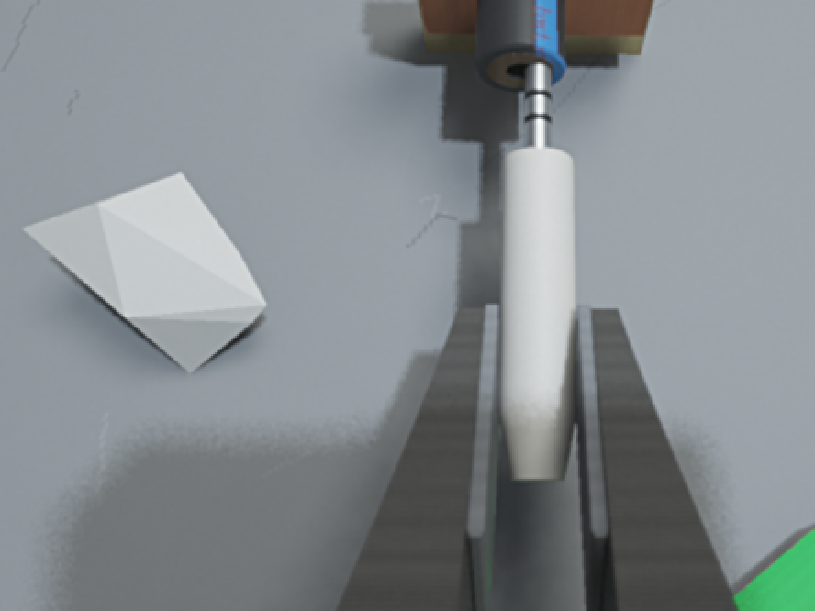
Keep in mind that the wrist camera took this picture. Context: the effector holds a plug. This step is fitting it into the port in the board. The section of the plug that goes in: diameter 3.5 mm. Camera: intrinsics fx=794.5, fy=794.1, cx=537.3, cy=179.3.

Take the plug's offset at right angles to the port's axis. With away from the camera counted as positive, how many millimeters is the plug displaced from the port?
-1.0 mm
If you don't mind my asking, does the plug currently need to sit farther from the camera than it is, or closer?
farther
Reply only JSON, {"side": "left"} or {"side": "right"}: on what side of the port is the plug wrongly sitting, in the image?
{"side": "right"}
